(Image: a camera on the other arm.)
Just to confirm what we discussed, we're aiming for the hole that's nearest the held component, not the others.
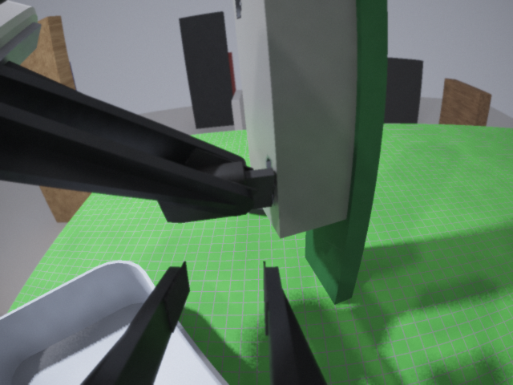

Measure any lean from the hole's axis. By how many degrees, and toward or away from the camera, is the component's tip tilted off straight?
6.0 degrees, toward the camera.
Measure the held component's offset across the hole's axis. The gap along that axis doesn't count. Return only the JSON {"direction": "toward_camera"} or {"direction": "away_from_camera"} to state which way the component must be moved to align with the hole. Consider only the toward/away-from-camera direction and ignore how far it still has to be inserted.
{"direction": "away_from_camera"}
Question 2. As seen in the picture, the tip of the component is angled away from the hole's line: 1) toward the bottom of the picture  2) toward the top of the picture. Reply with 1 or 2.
1
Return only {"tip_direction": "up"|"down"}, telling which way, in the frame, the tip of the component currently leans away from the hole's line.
{"tip_direction": "down"}
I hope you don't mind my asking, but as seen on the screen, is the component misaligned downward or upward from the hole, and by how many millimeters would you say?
Downward, 3 mm
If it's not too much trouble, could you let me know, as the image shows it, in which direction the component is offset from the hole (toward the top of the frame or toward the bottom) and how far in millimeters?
Toward the bottom of the frame, 3 mm
